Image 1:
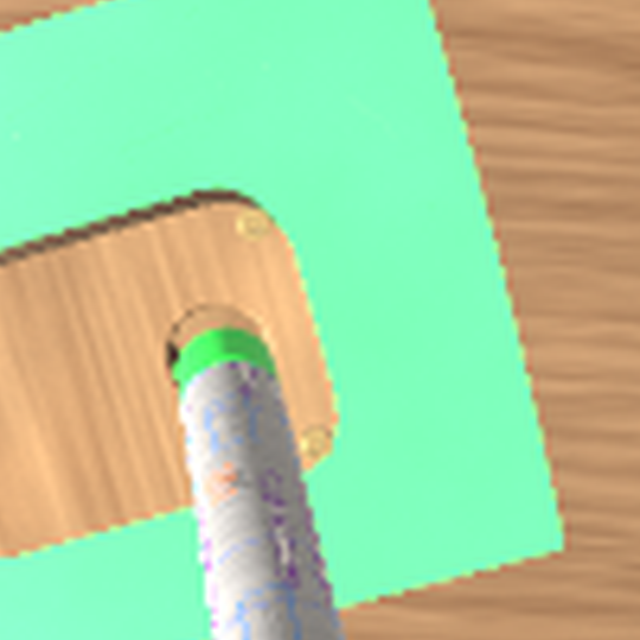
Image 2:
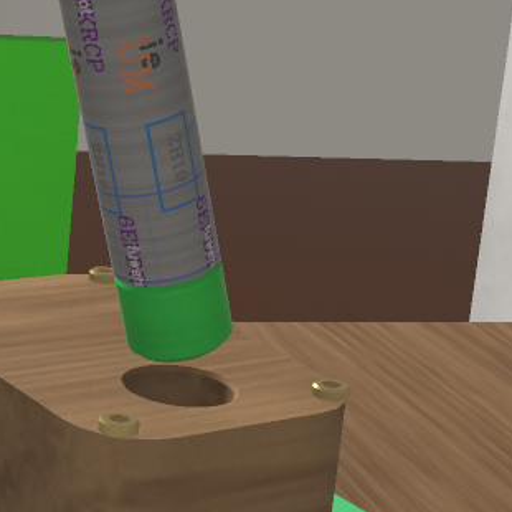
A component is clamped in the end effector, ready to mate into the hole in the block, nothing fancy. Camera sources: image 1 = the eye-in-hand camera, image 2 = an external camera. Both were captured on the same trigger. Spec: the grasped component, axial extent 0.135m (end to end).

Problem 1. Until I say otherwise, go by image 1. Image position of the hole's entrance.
x=219, y=354
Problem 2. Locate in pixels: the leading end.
x=225, y=368
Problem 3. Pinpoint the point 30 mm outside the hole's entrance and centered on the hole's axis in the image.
x=226, y=386
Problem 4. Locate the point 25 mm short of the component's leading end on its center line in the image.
x=240, y=440
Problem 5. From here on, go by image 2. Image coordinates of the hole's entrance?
x=180, y=385
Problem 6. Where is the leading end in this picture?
x=180, y=338
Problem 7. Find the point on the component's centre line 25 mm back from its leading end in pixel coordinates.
x=153, y=194
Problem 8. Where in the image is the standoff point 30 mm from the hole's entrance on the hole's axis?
x=198, y=203
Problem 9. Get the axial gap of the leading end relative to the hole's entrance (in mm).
8.0
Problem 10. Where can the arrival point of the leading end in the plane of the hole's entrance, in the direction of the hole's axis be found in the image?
x=175, y=386
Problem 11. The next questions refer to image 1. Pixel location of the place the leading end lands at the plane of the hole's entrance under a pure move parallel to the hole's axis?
x=223, y=360
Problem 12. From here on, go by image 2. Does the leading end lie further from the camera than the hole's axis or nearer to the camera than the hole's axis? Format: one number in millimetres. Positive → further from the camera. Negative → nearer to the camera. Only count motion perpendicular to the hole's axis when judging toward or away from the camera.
-1.0
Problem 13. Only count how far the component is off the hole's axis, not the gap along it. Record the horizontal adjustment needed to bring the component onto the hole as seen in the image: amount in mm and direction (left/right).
0.6 mm right
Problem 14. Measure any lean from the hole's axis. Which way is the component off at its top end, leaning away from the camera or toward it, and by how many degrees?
Toward the camera, 10°
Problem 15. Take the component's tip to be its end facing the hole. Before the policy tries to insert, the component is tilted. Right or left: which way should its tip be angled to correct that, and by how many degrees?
Left, 15 degrees
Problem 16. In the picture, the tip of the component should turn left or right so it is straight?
left
